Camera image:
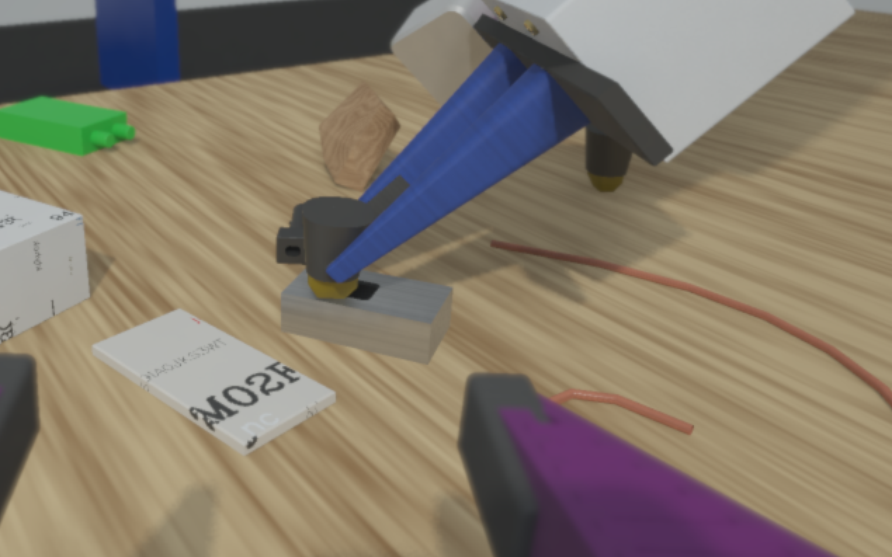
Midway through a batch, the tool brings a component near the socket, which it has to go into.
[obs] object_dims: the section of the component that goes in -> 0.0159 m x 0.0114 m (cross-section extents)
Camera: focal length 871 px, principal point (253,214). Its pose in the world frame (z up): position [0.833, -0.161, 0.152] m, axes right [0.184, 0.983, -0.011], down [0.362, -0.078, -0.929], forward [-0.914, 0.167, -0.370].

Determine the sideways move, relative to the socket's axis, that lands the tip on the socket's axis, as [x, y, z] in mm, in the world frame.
[-3.6, 7.6, 0.0]
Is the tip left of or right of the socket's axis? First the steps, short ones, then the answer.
Tip at (330,292), socket at (349,287)
Gap along the axis ≈ 0.6 mm
Pushed straight in, it lands at (330,294)
Its miss has a component of 18.9 px left
Scale that way ≈ 3.02 px/mm
Offset = 18.9 / 3.02 = 6.3 mm
So: left
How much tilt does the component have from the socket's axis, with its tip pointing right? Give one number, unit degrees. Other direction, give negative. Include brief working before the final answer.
Tip at (330,292)
20 mm back along its center line: (335,239)
If it were straight, that would be at (331,237)
The difference has a component of 3.7 px right
At about 3.13 px/mm, that's 3.7 / 3.13 = 1.2 mm
Its tail end leans asin(1.2 / 20) = 3° that way, so its tip points left
So: -3
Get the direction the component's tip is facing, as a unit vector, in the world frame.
[-0.08, -0.04, -1.00]
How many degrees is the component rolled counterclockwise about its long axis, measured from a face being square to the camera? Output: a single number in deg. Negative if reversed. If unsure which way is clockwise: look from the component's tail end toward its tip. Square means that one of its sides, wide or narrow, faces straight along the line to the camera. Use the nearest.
6
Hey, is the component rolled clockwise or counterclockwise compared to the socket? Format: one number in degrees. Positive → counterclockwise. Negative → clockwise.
25
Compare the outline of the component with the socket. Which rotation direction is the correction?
Clockwise
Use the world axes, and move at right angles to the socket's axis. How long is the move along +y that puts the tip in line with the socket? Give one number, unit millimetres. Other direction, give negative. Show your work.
Move right ≈ 6.3 mm, along [0.29, 0.96, 0.00]
Move farther from the camera ≈ 5.7 mm, along [-0.96, 0.29, 0.00]
y: 6.3 × 0.96 + 5.7 × 0.29 = 7.7 mm
So: 7.7
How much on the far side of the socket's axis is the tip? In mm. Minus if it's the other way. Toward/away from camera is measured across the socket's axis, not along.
-5.7
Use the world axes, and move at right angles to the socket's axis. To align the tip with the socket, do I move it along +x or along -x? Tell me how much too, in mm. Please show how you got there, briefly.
Move right ≈ 6.3 mm, along [0.29, 0.96, 0.00]
Move farther from the camera ≈ 5.7 mm, along [-0.96, 0.29, 0.00]
x: 6.3 × 0.29 + 5.7 × -0.96 = -3.6 mm
So: 3.6 mm -x
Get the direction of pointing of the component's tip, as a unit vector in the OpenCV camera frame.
[-0.04, 0.90, 0.44]
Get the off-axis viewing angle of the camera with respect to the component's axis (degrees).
59
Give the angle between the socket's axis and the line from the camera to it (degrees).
64
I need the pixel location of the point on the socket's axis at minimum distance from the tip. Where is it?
(349,286)
